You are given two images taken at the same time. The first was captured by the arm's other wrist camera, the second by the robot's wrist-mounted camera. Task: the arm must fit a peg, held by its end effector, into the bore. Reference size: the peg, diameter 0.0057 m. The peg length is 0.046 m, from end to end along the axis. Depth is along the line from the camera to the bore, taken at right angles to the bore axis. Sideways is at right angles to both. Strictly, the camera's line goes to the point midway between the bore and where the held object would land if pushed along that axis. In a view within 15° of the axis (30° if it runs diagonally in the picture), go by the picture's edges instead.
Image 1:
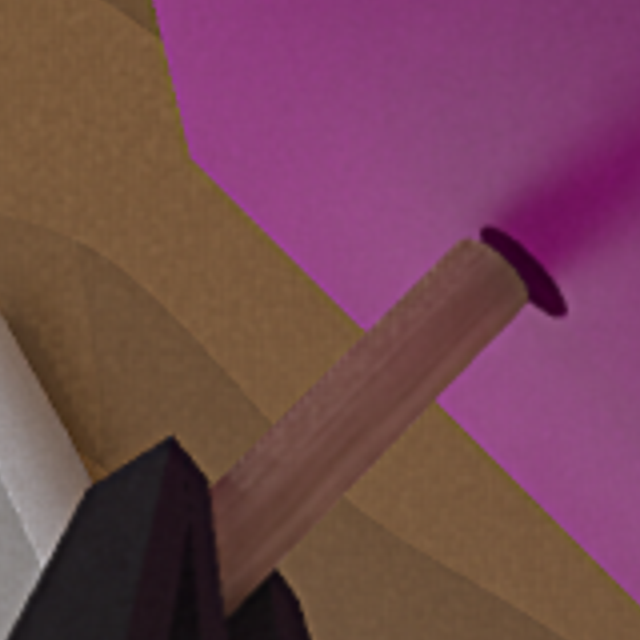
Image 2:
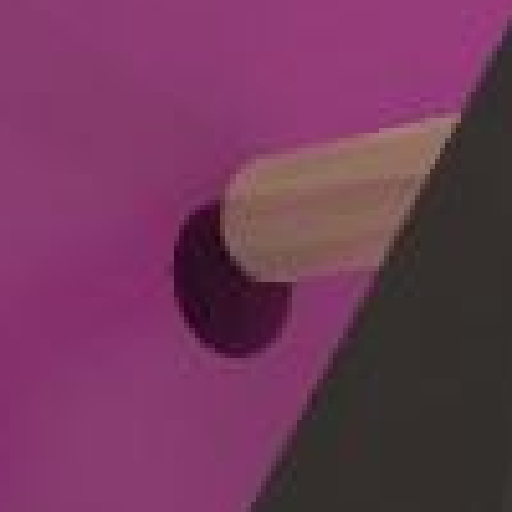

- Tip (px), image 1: [491, 273]
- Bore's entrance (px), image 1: [523, 272]
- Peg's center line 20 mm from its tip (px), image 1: [270, 498]
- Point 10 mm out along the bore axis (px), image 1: [403, 381]
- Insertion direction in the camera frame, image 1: [0.75, -0.61, 0.25]
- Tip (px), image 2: [271, 219]
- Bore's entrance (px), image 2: [232, 278]
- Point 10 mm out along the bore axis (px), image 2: [382, 228]
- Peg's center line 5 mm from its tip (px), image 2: [336, 206]
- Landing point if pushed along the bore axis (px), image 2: [263, 222]
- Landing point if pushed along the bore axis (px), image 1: [497, 267]

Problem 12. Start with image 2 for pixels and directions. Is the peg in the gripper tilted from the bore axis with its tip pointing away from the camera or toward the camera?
Away

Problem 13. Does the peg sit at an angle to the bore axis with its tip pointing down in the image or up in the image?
Up

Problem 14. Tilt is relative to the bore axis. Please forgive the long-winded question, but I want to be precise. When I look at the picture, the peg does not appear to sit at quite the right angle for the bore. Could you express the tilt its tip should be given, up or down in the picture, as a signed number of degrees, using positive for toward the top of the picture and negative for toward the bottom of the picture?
-5°

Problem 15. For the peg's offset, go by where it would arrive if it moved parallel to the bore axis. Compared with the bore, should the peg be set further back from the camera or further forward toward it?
Further forward

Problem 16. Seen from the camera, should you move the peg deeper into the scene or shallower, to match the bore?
Shallower

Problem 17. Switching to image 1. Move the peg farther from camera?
No
